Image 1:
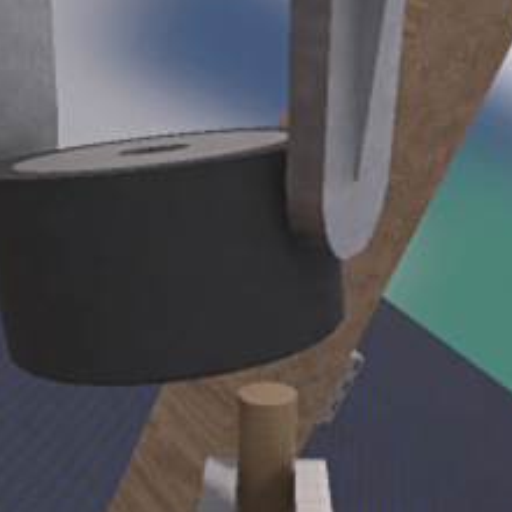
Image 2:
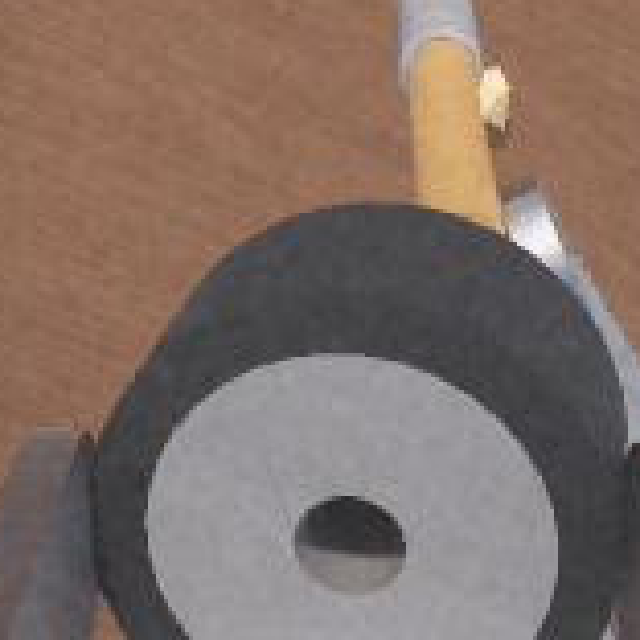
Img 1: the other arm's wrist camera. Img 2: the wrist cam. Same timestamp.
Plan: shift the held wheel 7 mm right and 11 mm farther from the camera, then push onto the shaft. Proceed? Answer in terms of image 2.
Not yet. That move goes the wrong way. Tilt the held wheel's tail end 8 degrees right, pivoting on its leading end. Move the held wheel 7 mm right and 11 mm closer to the camera. Then push it straight on.
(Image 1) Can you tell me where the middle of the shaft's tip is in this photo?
(267, 393)
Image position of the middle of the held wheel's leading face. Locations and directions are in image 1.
(179, 333)
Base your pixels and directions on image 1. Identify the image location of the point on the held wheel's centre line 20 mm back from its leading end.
(155, 163)
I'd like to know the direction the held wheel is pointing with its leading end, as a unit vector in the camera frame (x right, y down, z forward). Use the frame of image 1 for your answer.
[0.10, 0.91, 0.41]
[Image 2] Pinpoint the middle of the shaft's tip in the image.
(463, 253)
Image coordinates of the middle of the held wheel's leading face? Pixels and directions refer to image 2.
(389, 426)
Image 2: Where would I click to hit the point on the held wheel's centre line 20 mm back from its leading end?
(353, 537)
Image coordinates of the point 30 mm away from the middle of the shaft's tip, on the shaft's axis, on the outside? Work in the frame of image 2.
(480, 395)
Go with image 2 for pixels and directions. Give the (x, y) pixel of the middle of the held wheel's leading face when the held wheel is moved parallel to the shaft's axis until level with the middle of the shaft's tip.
(389, 374)
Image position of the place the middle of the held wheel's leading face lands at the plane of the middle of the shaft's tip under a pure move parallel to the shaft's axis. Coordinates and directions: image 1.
(181, 415)
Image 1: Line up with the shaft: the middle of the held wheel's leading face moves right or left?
right
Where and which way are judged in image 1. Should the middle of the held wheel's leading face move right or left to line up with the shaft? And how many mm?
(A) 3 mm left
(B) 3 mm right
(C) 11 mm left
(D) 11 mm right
D
